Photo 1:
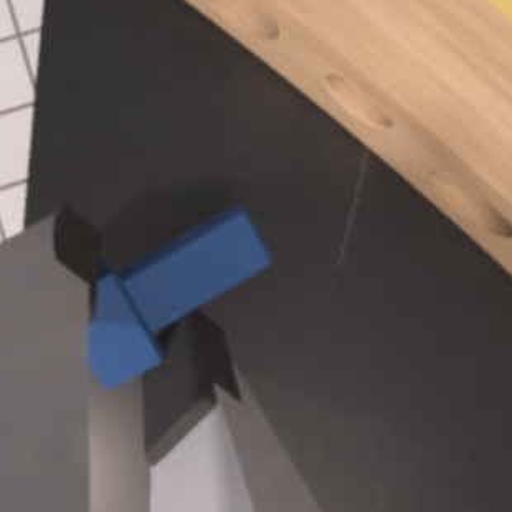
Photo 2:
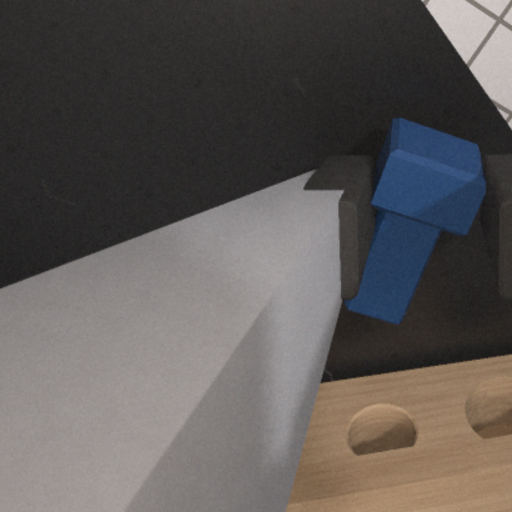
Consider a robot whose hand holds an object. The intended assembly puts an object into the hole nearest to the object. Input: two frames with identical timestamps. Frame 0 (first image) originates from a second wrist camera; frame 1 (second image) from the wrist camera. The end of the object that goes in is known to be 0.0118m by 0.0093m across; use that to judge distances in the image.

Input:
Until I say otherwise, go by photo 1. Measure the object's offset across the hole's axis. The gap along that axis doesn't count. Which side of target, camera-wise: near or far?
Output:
Far.

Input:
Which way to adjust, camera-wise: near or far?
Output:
Near.

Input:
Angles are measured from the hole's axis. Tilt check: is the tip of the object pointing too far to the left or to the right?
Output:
right

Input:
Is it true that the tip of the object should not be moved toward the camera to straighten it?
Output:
No

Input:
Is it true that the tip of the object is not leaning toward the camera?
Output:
Yes
